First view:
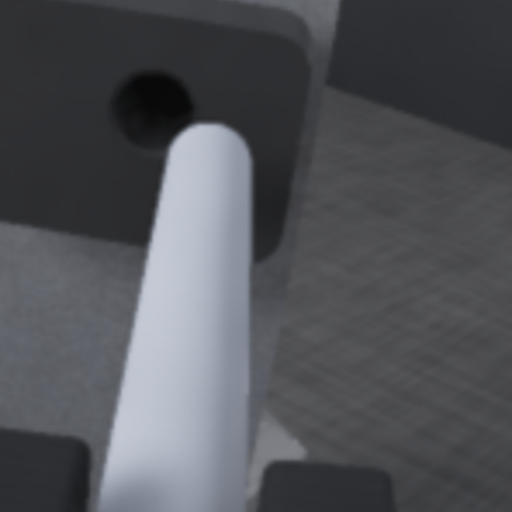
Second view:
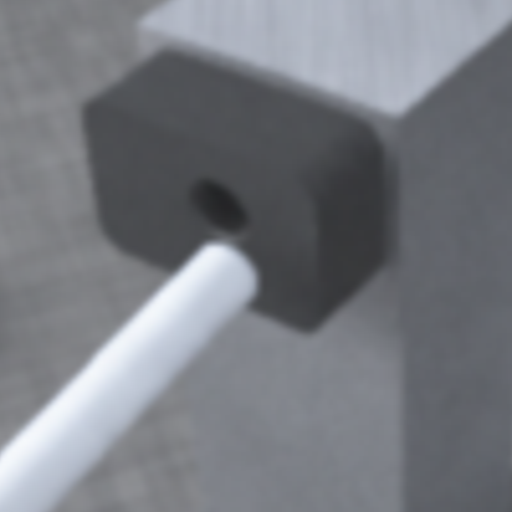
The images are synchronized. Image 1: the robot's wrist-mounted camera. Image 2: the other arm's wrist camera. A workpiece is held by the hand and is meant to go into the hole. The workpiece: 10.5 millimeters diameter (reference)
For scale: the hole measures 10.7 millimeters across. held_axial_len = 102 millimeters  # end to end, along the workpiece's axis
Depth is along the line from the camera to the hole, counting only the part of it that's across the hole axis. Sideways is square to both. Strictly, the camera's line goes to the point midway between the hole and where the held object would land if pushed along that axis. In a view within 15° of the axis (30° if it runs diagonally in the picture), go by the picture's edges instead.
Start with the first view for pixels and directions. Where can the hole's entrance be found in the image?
[153, 113]
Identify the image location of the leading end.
[209, 163]
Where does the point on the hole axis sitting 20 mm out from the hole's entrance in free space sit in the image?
[129, 158]
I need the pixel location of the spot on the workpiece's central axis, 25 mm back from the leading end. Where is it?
[201, 239]
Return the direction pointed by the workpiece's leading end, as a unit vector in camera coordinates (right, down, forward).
[0.10, -0.38, 0.92]
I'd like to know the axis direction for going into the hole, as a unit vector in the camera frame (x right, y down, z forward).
[0.17, -0.36, 0.92]
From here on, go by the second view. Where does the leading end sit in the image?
[229, 272]
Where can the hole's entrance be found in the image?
[218, 211]
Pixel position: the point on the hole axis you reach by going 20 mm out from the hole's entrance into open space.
[139, 278]
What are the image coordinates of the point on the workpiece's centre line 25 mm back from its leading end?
[135, 368]
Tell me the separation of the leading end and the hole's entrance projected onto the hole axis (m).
0.0089
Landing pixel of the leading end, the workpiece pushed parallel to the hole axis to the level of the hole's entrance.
[263, 242]
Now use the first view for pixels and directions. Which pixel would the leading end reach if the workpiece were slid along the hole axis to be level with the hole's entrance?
[215, 143]
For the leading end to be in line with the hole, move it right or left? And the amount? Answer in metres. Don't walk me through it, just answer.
0.0092 m left
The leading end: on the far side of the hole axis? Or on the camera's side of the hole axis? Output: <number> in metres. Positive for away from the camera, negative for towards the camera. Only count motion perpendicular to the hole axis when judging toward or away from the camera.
+0.0004
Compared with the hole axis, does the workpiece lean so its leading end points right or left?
left
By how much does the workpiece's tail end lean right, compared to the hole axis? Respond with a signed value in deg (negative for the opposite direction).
+4
